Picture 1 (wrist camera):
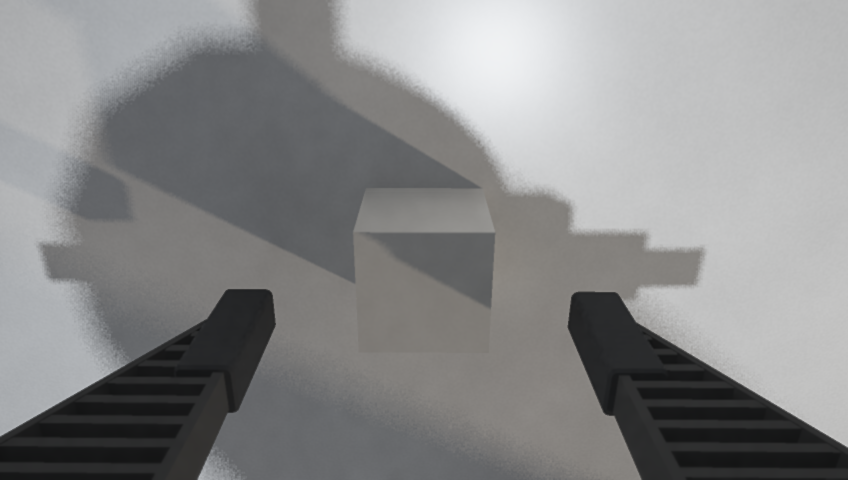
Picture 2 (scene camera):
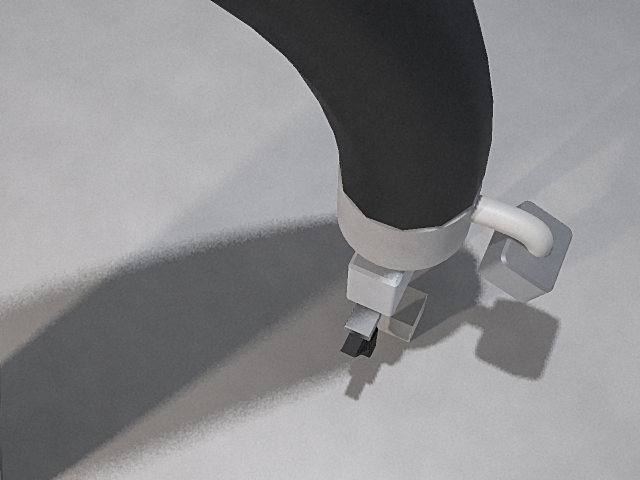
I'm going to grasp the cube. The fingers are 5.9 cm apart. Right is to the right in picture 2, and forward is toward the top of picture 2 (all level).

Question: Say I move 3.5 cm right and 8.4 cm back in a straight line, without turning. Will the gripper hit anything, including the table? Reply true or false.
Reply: true
